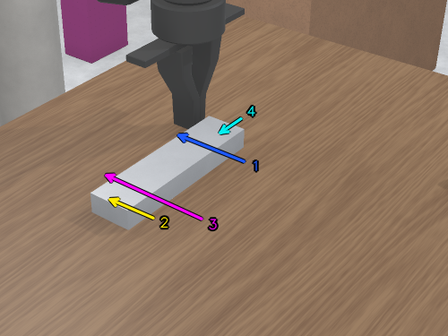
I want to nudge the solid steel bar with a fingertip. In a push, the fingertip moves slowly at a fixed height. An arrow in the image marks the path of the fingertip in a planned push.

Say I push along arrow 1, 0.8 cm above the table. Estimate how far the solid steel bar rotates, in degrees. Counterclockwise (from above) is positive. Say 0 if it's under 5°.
38
